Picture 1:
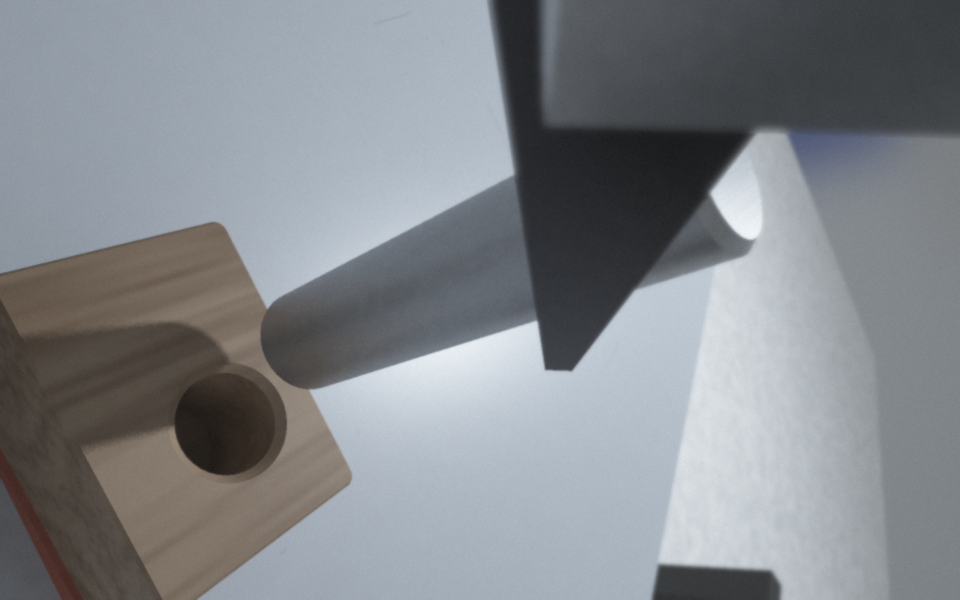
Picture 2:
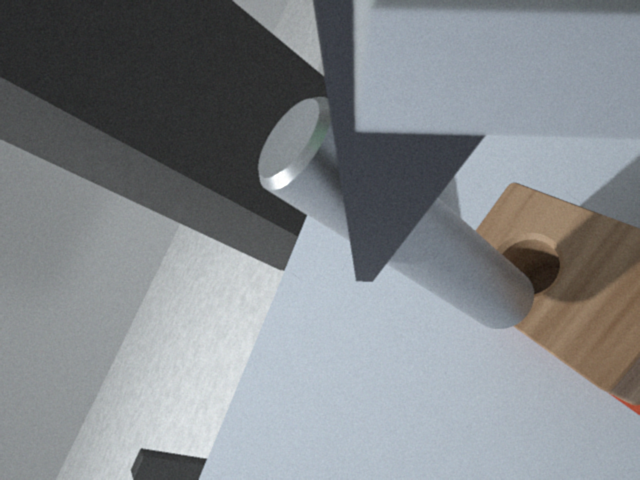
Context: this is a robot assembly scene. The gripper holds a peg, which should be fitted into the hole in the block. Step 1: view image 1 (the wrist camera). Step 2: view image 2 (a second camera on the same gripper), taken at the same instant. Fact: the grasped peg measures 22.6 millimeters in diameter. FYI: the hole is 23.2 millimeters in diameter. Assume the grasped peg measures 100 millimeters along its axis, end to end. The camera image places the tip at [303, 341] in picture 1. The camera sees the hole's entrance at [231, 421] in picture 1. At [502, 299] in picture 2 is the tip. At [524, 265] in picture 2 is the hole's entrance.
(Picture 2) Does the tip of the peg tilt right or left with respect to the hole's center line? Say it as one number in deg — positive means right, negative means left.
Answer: 0
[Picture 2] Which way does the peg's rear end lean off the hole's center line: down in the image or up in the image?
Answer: up
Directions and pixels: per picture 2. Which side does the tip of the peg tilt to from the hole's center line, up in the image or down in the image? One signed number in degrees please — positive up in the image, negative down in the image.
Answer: -4
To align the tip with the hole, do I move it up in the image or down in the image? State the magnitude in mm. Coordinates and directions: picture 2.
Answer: 16.7 mm up
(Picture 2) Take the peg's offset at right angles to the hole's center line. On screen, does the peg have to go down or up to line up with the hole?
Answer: Up
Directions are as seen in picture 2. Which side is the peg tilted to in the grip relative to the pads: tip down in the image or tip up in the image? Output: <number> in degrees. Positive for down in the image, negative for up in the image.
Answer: 4
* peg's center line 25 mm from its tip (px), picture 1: [369, 314]
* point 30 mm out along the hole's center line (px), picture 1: [303, 389]
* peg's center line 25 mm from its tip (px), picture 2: [466, 272]
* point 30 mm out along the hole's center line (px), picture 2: [490, 236]
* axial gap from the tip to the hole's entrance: 15.3 mm
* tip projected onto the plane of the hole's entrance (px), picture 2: [519, 310]
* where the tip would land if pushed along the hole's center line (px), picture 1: [269, 359]
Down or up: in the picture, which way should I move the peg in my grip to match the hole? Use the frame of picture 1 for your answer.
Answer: down
